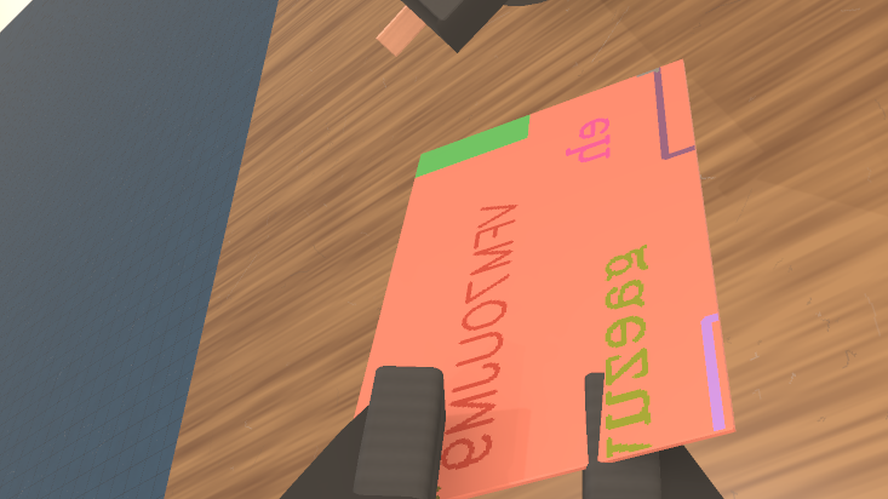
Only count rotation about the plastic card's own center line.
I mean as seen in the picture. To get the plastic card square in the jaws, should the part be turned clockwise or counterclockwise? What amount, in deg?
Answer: clockwise, 26°
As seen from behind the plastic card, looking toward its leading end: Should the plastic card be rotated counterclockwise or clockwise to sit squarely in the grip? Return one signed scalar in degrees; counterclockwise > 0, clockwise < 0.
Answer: -26
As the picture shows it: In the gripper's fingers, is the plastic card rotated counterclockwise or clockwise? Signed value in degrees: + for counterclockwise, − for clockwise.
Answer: 26
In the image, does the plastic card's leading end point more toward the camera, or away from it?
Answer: away
